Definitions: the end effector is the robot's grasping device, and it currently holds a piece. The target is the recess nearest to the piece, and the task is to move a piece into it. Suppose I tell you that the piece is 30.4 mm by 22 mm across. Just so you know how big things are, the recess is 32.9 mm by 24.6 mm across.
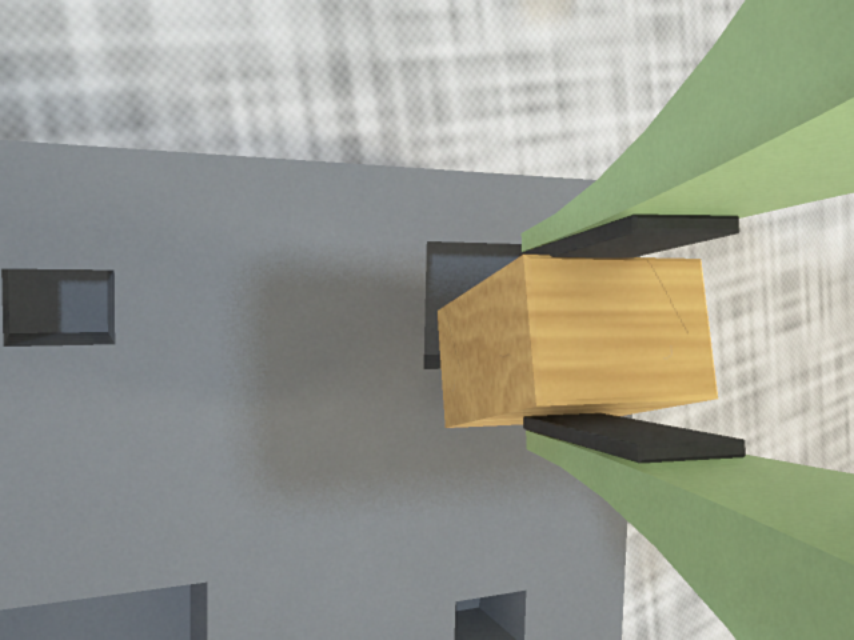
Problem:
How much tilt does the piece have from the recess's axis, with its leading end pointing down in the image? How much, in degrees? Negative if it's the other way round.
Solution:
+15
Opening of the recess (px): [501, 305]
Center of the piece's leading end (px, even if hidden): [514, 367]
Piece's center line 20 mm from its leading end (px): [561, 350]

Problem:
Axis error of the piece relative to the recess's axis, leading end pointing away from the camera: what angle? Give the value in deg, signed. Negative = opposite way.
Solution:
+9

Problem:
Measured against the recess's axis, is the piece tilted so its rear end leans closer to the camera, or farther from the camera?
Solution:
Closer
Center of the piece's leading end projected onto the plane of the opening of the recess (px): [497, 363]
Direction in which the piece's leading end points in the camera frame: [-0.31, 0.18, 0.93]
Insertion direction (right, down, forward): [-0.41, -0.10, 0.91]
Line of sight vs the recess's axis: 29°
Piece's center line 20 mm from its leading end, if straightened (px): [572, 383]
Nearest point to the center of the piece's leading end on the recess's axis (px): [518, 308]
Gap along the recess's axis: 6.8 mm
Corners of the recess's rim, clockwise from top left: [426, 241], [573, 245], [568, 364], [423, 369]
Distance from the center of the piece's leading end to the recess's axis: 11.5 mm
